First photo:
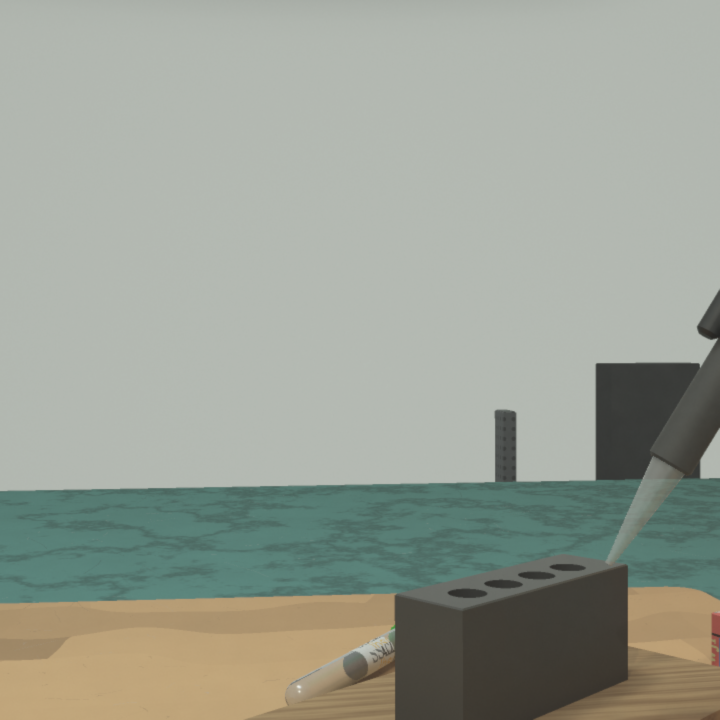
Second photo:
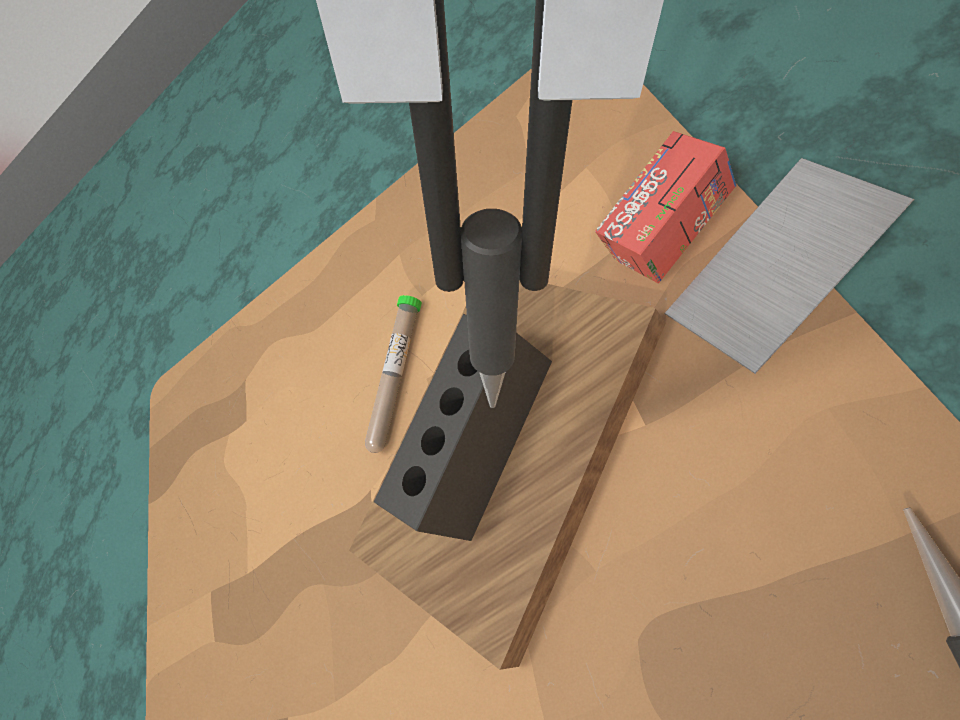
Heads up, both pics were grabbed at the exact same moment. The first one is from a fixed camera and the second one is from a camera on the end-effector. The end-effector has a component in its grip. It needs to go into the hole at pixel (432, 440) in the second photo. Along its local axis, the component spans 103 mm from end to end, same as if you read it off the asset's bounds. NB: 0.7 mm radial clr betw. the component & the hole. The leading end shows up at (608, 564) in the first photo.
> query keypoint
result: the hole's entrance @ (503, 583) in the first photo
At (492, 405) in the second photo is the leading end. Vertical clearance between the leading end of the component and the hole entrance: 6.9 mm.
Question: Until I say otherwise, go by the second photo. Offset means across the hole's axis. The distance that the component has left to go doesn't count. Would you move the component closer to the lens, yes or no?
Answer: No
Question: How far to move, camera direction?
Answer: 26 mm away from the camera.
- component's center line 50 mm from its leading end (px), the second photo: (492, 340)
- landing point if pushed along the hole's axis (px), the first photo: (608, 584)
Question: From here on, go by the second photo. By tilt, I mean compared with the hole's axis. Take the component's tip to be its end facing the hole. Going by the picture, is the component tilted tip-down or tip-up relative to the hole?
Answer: tip-down
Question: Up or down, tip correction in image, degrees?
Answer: Up 19°
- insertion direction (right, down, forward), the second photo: [0.52, 0.35, 0.78]
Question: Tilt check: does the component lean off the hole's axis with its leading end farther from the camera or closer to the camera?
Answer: farther
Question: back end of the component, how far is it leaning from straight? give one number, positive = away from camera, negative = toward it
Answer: -24°
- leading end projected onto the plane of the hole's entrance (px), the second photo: (501, 410)
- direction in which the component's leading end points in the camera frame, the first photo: [-0.51, 0.86, 0.05]
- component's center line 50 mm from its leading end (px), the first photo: (685, 437)
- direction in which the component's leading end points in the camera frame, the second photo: [0.02, 0.50, 0.87]
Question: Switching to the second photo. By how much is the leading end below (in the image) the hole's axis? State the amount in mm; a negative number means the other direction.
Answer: -24
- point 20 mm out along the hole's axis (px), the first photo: (503, 525)
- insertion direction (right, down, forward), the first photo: [0.00, 1.00, 0.01]
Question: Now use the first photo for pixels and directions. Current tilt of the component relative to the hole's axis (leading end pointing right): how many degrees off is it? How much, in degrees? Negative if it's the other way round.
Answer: -31
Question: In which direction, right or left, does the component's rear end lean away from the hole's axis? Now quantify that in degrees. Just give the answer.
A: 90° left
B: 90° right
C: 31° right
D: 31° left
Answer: C
